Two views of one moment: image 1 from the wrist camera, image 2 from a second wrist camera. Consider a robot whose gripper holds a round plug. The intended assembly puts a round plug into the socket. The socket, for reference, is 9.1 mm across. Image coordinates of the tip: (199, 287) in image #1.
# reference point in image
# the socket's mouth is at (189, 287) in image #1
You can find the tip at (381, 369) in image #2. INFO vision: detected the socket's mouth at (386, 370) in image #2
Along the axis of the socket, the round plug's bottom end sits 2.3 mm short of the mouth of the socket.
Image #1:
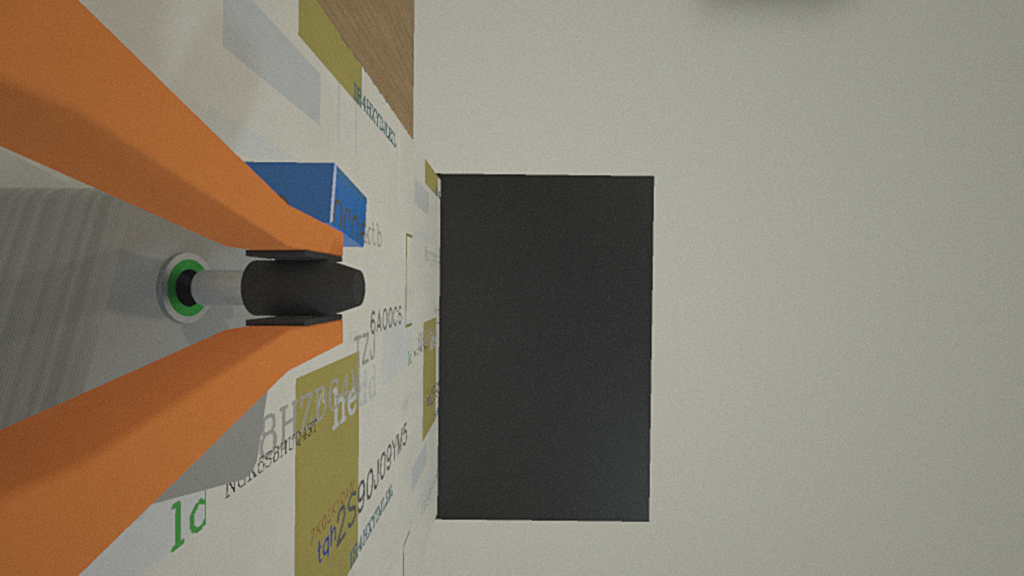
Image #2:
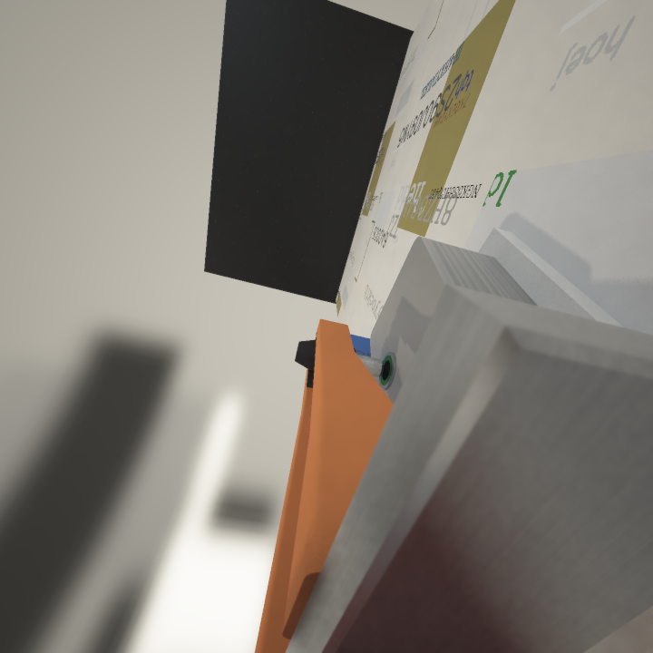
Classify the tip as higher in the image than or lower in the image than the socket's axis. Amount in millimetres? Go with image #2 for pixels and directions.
0 mm

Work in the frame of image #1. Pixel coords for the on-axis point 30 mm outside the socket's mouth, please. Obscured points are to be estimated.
(315, 289)

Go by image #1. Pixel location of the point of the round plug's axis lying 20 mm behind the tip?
(282, 287)

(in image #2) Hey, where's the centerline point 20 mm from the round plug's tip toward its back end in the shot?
(337, 360)

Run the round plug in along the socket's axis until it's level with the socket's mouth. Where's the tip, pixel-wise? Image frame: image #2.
(386, 370)

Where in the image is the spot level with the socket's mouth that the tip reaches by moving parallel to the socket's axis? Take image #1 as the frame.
(189, 287)

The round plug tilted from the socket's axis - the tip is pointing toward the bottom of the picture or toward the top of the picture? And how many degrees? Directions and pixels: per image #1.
down, 1 degree

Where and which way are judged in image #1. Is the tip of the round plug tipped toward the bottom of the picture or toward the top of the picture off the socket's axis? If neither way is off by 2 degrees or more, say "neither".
neither
